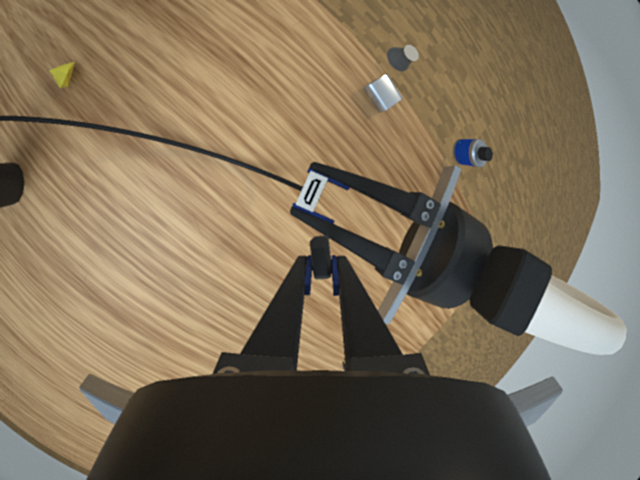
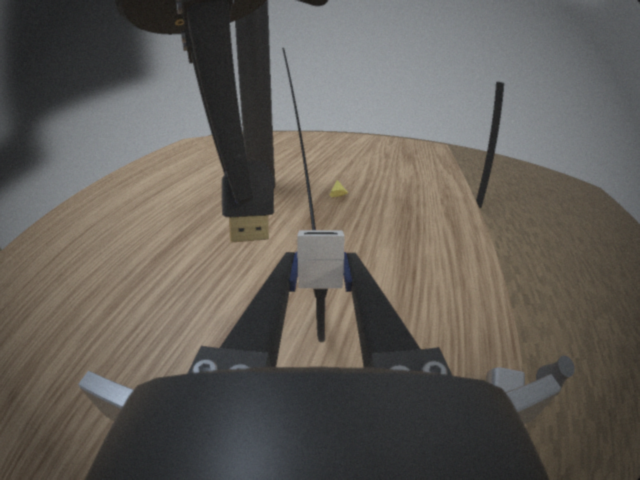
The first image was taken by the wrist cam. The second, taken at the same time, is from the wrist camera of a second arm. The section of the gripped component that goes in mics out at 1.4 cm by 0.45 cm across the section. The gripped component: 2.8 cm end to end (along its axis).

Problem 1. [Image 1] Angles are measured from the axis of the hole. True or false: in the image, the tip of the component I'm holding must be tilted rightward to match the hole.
False

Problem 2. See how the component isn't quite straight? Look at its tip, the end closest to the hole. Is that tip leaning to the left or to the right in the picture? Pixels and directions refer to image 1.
Right

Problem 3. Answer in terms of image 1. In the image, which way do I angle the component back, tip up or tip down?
Tip up

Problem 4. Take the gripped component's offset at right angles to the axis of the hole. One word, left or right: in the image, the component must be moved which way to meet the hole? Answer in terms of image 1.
left

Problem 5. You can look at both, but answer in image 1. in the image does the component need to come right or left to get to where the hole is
left

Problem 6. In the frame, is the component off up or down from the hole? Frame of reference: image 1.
down

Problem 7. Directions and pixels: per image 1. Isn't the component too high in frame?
No

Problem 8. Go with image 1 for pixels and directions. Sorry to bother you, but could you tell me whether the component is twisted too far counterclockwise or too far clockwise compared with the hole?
Counterclockwise
